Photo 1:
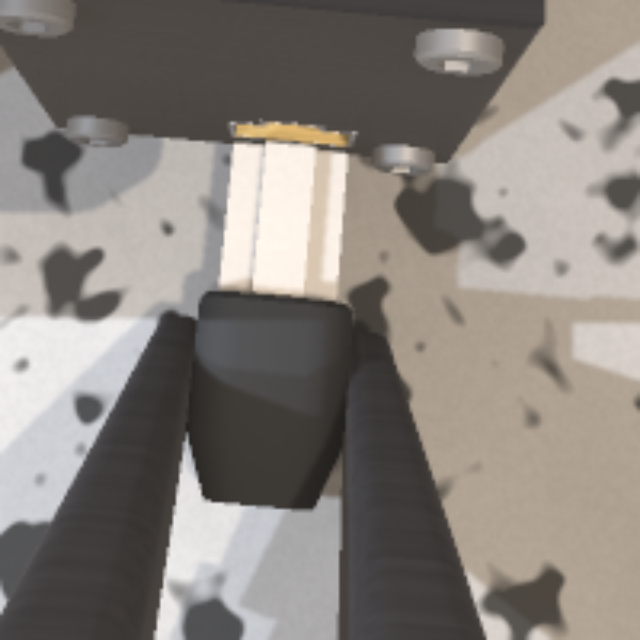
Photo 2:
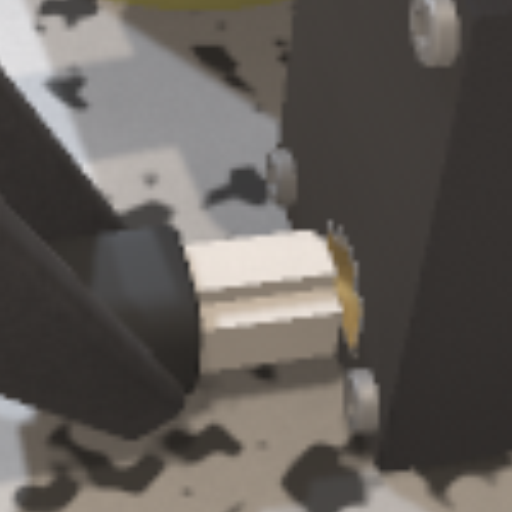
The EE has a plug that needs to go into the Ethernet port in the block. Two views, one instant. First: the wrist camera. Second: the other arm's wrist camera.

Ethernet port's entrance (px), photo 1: [291, 134]
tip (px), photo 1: [290, 151]
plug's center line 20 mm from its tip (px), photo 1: [272, 353]
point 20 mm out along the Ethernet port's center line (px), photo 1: [273, 334]
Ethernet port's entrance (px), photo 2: [341, 288]
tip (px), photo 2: [325, 291]
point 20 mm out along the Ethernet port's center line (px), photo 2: [153, 313]
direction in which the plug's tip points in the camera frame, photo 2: [0.99, -0.11, 0.12]
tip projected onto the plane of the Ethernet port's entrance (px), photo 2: [341, 288]
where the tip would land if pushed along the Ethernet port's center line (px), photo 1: [291, 134]
